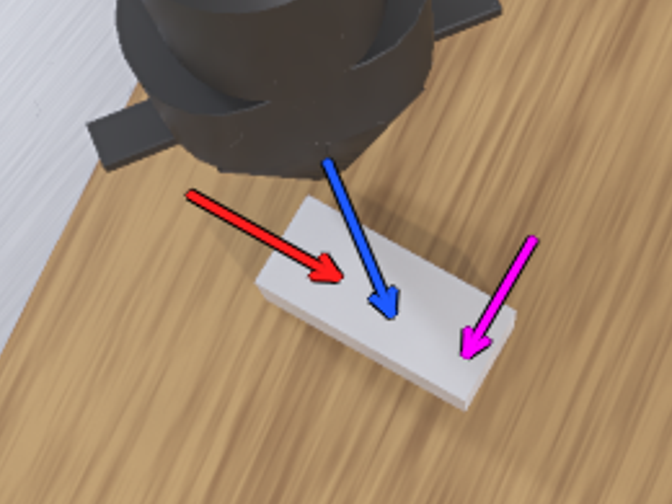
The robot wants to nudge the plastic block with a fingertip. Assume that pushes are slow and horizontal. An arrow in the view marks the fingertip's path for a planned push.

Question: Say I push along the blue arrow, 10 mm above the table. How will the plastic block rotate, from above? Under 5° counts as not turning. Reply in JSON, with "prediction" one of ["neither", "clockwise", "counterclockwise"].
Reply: {"prediction": "counterclockwise"}
